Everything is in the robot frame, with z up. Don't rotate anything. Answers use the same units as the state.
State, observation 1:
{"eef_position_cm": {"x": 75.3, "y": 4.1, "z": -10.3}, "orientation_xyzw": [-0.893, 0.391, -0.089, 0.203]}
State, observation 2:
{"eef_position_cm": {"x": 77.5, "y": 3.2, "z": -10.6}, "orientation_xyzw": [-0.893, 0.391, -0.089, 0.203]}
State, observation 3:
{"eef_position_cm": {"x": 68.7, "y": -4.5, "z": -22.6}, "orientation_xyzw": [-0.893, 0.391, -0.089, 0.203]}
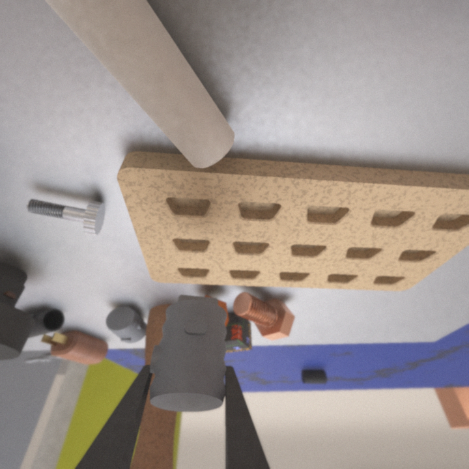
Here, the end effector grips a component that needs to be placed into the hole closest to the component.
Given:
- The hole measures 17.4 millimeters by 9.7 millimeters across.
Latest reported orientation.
[-0.893, 0.391, -0.089, 0.203]
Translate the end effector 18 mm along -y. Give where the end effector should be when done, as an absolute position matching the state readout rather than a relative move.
{"x": 68.7, "y": -6.3, "z": -22.6}
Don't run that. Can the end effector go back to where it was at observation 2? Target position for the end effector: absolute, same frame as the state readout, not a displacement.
{"x": 77.5, "y": 3.2, "z": -10.6}
